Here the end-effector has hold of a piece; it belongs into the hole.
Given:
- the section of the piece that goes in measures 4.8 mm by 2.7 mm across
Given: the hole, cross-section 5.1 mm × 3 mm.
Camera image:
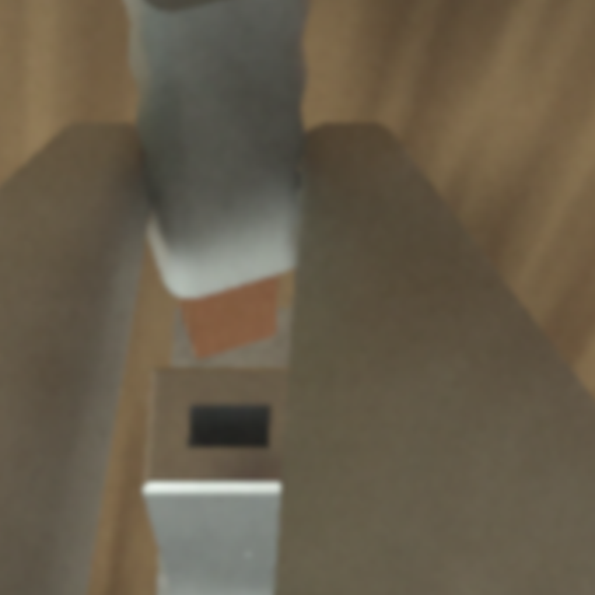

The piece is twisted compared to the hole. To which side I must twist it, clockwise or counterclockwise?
Clockwise

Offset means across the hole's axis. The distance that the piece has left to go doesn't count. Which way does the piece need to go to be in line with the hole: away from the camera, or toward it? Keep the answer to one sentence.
It needs to go toward the camera.

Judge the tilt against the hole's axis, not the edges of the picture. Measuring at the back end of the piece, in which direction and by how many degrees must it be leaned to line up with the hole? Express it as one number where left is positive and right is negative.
+2°

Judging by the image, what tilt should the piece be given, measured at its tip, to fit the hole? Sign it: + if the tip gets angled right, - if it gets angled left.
2°

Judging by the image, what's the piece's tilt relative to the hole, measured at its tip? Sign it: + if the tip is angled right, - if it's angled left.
-2°

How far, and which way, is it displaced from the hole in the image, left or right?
1 mm right

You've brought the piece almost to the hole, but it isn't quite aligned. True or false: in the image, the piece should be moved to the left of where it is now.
True

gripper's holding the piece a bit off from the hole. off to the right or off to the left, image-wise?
to the right

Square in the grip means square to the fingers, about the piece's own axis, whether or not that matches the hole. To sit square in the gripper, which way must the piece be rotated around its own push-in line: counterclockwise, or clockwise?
It must be rotated clockwise, by 20 degrees.
